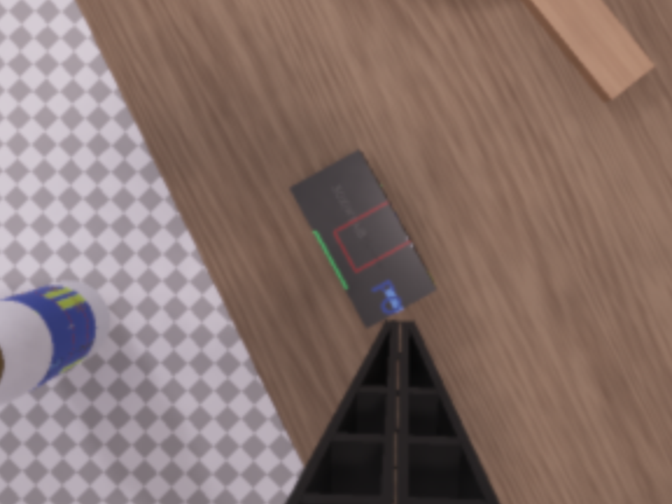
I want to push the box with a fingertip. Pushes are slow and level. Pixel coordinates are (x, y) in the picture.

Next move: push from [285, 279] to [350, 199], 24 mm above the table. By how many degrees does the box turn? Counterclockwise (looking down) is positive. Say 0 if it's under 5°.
-35

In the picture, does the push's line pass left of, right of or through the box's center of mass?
Left of it

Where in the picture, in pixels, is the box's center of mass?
[364, 235]

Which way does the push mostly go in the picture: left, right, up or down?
up
